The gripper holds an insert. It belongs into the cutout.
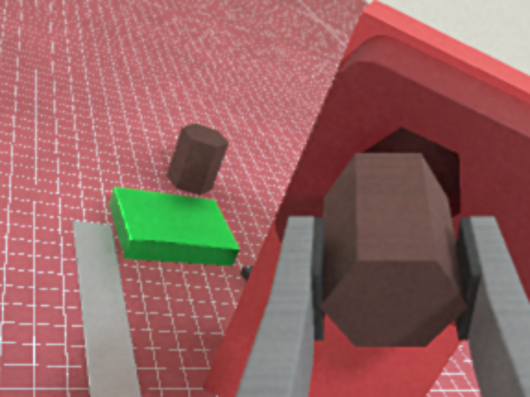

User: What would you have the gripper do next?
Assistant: Tilt the insert's tail end 8.9° left and 15.6° closer to the camera, pivoting on its leading end. Twist it 22.6° clockwise, as seen from its tail end. Shift the insert 5 mm right and 1 mm farther from the camera. Then guide it straight in.
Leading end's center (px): (385, 198)
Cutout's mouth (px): (405, 187)
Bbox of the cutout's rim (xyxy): [350, 129, 460, 239]
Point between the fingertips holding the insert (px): (389, 252)
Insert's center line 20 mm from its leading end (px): (389, 253)
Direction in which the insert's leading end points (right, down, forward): [-0.01, -0.68, 0.74]
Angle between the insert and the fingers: 0.0°
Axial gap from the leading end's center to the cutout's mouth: 12 mm
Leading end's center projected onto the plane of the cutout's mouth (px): (389, 181)
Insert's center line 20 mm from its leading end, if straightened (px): (379, 232)
